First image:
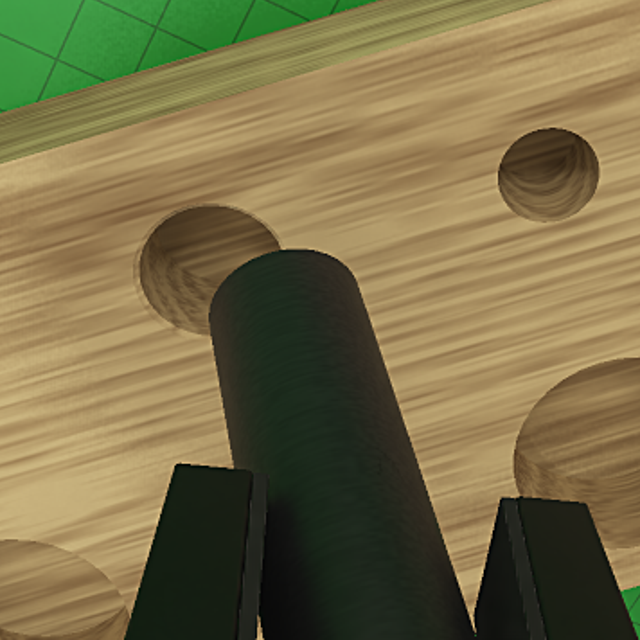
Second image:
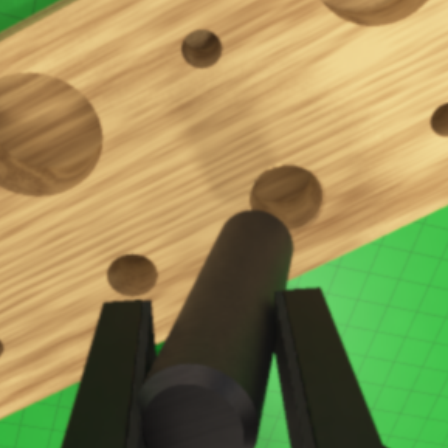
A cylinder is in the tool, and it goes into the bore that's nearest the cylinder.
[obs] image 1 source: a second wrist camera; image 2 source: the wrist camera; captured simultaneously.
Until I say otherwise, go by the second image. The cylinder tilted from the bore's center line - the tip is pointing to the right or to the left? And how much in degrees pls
right, 11°

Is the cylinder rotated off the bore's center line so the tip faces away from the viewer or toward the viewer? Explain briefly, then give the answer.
Tip at (256, 243)
50 mm back along its center line: (216, 360)
If it were straight, that would be at (283, 404)
The difference has a component of 47.9 px toward the viewer
At about 4.57 px/mm, that's 47.9 / 4.57 = 10.5 mm
Its rear end leans asin(10.5 / 50) = 12° that way, so its tip points away from the viewer
Answer: away

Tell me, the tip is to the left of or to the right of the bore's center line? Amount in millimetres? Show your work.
Tip at (256, 243), bore at (286, 199)
Gap along the axis ≈ 12.6 mm
Pushed straight in, it lands at (251, 216)
Its miss has a component of 37.7 px to the left
Scale that way ≈ 3.78 px/mm
Offset = 37.7 / 3.78 = 10.0 mm
Answer: left, 10.0 mm

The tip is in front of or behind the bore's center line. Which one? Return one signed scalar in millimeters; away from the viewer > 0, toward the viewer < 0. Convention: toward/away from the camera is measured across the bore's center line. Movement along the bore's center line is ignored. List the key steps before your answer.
The second image: tip at (256, 243), bore at (286, 199)
The first image: tip at (283, 299), bore at (212, 274)
Let g be the gap along the axis, d the offset away from the second image's camera, and s the offset to the right in the second image
s ≈ -10.0 mm
In the second image it looks 8.2 mm out along the axis: 0.5 g + 0.86 d + 0.05 s = 8.2
In the first image it looks 1.5 mm out along the axis: 0.47 g - 0.86 d + 0.21 s = 1.5
Solving: g = 12.7 mm, d = 2.7 mm
Answer: 2.7
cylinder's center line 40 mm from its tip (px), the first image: (350, 566)
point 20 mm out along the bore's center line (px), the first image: (197, 354)
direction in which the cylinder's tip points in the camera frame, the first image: [-0.27, -0.52, 0.81]
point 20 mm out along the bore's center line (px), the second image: (298, 241)
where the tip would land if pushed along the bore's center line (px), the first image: (286, 253)
